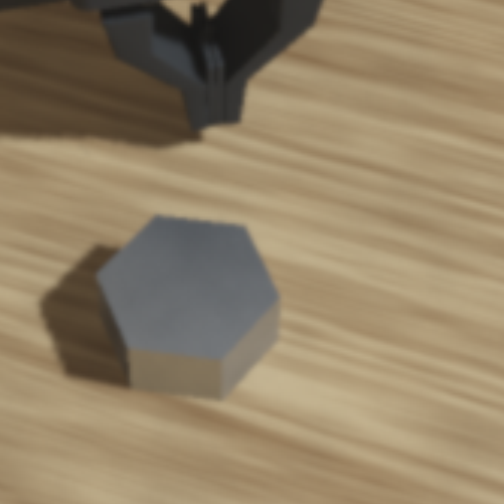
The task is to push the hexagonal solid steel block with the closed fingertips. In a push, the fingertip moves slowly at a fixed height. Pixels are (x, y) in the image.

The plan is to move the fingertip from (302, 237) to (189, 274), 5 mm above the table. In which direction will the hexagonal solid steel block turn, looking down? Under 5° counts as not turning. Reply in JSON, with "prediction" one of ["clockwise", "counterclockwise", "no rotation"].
{"prediction": "counterclockwise"}
